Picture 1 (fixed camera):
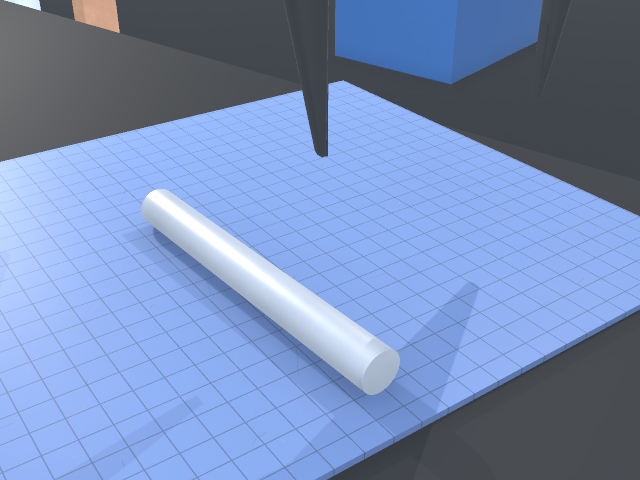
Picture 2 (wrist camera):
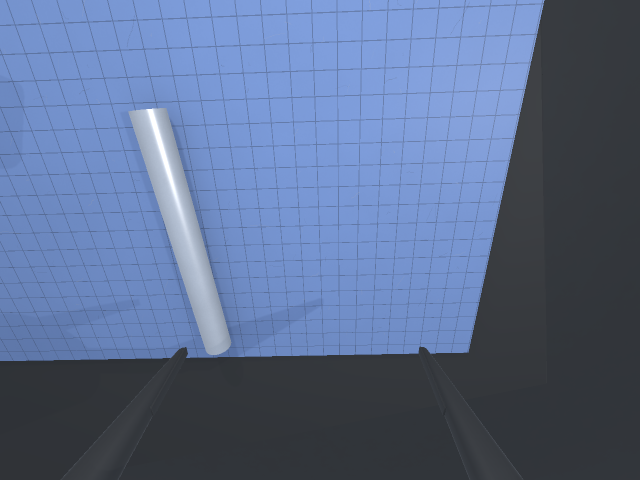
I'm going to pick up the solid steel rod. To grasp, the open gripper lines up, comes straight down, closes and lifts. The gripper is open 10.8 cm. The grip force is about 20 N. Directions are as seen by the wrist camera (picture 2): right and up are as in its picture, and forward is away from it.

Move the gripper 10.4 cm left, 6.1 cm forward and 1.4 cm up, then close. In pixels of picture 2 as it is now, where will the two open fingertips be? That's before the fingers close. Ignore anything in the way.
(72, 296) and (233, 296)

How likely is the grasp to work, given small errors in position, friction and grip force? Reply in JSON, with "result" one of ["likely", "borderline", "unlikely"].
{"result": "likely"}
